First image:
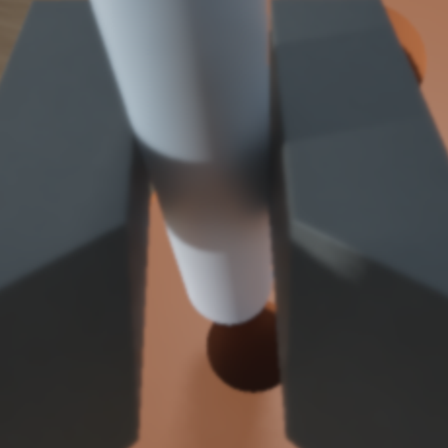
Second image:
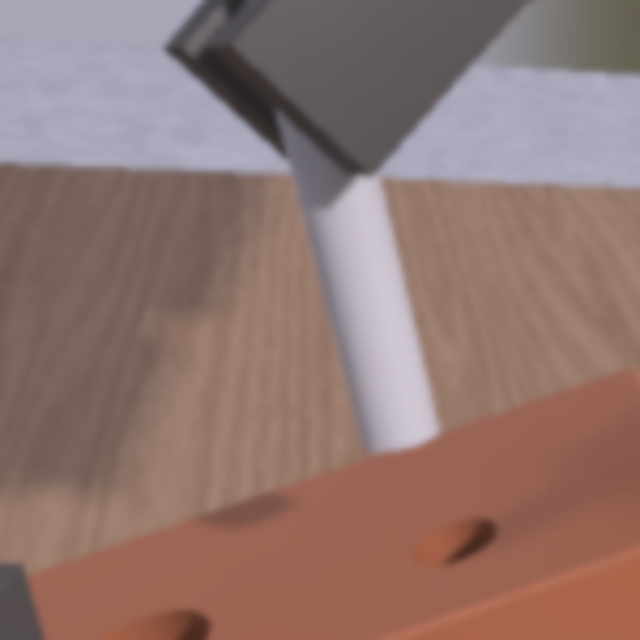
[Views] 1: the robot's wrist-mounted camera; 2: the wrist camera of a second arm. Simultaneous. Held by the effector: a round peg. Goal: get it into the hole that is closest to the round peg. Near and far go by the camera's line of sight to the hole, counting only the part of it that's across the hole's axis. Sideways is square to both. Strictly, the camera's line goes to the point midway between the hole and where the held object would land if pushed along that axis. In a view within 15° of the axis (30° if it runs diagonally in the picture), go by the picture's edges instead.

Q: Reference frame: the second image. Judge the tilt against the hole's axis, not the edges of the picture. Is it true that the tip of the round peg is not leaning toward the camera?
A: No
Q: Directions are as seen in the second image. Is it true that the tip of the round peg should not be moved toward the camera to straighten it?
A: Yes
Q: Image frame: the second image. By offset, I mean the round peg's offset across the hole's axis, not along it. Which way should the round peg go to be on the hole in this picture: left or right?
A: right
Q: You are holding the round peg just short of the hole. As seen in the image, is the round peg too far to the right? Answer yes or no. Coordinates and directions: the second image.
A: No
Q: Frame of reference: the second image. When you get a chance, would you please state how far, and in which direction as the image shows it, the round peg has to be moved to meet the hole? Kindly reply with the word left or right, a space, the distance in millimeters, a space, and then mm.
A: right 1 mm
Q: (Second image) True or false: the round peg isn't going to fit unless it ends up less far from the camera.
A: False
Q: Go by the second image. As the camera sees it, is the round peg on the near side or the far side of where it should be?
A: the near side
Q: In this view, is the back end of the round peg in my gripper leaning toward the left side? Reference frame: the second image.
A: No
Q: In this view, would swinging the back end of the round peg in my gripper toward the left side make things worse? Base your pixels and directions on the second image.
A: No
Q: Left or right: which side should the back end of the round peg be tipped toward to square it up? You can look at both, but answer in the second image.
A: Left
